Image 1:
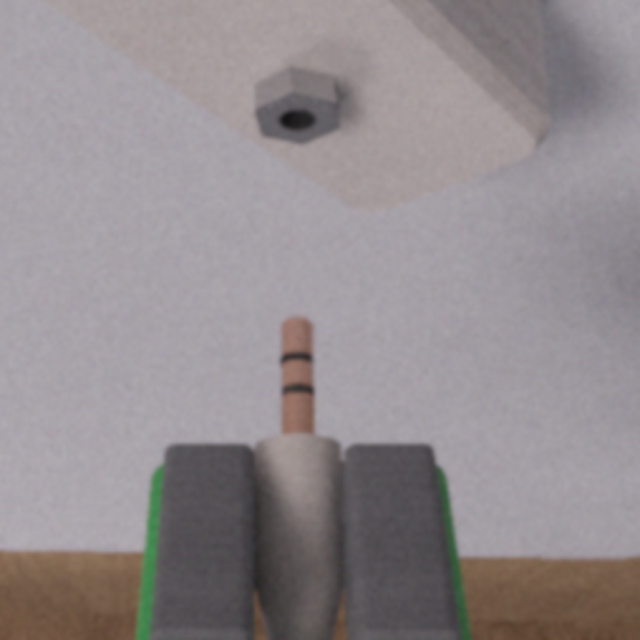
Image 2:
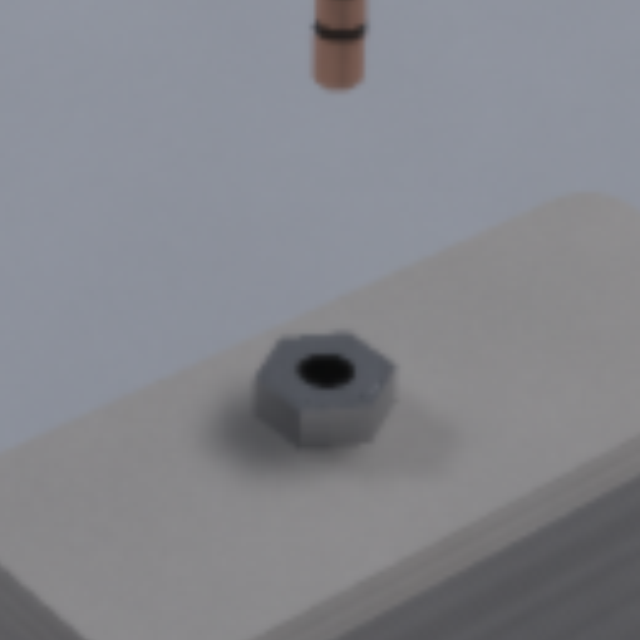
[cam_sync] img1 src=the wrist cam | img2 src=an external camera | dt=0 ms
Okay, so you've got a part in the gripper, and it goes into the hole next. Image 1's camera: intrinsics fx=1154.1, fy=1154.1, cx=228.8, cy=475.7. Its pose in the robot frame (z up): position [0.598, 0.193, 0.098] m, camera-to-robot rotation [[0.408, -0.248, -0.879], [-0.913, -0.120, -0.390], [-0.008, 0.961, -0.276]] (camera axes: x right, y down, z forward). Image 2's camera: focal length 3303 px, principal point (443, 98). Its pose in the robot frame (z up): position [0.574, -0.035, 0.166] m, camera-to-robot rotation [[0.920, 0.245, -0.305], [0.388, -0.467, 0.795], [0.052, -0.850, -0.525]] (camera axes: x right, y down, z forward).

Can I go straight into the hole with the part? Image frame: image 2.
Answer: Yes. It's lined up and straight, so push it straight in.
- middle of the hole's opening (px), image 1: (297, 119)
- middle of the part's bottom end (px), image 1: (296, 320)
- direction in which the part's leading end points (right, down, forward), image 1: [0.01, -0.96, 0.28]
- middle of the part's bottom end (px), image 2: (337, 82)
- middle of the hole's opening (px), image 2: (325, 371)
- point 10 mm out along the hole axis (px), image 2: (330, 256)
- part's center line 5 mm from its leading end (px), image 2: (340, 19)
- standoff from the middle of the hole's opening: 24 mm
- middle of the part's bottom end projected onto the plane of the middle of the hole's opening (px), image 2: (325, 369)
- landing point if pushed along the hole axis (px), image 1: (295, 119)
